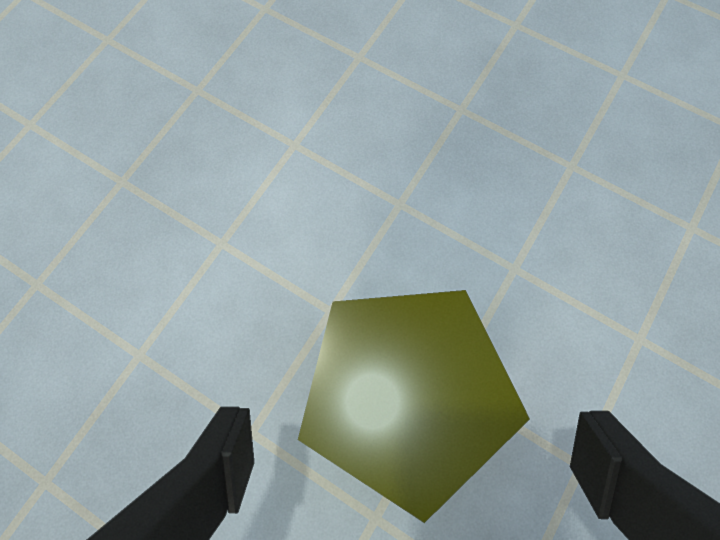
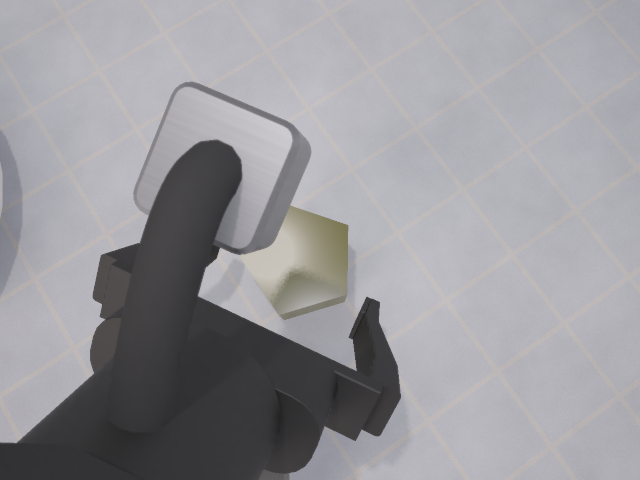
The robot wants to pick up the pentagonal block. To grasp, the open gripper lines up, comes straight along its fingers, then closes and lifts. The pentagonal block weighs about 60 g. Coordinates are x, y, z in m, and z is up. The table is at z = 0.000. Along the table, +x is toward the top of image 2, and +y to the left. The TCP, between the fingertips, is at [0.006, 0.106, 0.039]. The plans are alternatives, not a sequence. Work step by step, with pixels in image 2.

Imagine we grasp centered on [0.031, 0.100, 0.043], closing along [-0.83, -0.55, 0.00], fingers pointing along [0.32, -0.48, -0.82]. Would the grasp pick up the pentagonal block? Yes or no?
Open fingertips: [261, 161] and [345, 285]
Their height above the table: 0.043 m
Way in: clear.
Between the pads: nothing. They close 0.003 m short of it.
Answer: No

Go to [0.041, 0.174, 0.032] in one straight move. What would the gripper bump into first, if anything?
Path of the gripper's tip: [289, 276] to [150, 208]
Height above the table: 0.039 m to 0.032 m
After 0.016 m, a finger hits the pentagonal block at [326, 300].
Answer: The pentagonal block

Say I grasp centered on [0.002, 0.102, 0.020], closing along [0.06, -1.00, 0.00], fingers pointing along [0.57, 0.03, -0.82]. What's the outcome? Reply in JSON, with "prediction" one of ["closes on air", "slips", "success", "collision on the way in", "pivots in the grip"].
Open fingertips: [227, 294] and [371, 285]
Their height above the table: 0.020 m
Way in: clear.
The fingers overlap it by 0.020 m from their tips.
Width at the pads: 0.043 m
Once gripped, the pads press on it about 20° from head-on.
Weight: about 60 g
Center of mass: [301, 264]
The pads can hold that.
Answer: {"prediction": "success"}

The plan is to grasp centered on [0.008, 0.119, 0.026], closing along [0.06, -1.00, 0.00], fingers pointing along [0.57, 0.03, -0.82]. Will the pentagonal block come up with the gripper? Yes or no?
Open fingertips: [191, 281] and [338, 273]
Their height above the table: 0.026 m
Way in: a finger hits the pentagonal block at [341, 296].
Answer: No

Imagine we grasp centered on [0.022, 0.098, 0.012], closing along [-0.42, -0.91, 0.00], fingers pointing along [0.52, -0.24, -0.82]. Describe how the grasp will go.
Open fingertips: [247, 225] and [372, 282]
Their height above the table: 0.012 m
Way in: clear.
The fingers overlap it by 0.034 m from their tips.
Width at the pads: 0.051 m
Once gripped, the pads press on it about 5° from head-on.
Weight: about 60 g
Center of mass: [301, 264]
The pads can hold that.
Answer: It's held firmly, and lifts cleanly.

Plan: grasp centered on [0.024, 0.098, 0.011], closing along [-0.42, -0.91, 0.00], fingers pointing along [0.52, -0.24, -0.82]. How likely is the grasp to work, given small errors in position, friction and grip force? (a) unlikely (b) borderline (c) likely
Open fingertips: [248, 222] and [372, 279]
Their height above the table: 0.011 m
Way in: clear.
The fingers overlap it by 0.036 m from their tips.
Width at the pads: 0.050 m
Once gripped, the pads press on it about 20° from head-on.
Weight: about 60 g
Center of mass: [301, 264]
The pads can hold that.
Answer: c
